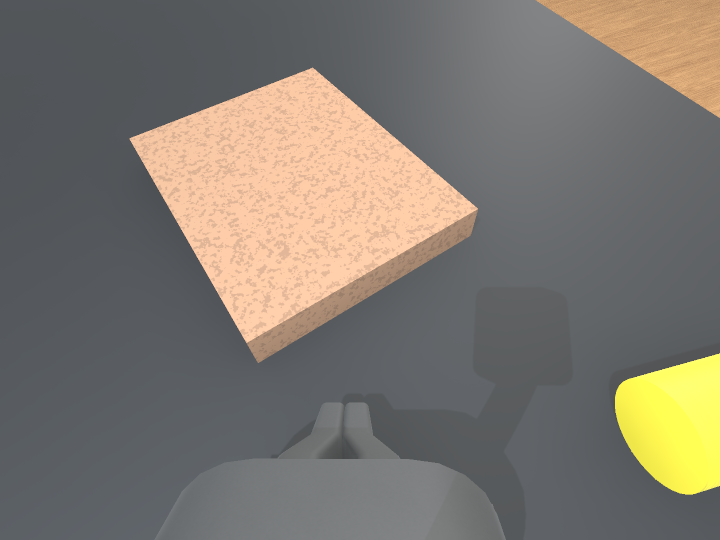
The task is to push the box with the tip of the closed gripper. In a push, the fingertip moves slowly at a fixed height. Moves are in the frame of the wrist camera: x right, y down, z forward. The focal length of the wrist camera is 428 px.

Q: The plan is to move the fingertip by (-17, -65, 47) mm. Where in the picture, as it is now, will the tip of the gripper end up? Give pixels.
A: (316, 267)

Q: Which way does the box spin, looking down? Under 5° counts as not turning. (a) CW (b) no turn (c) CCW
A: b
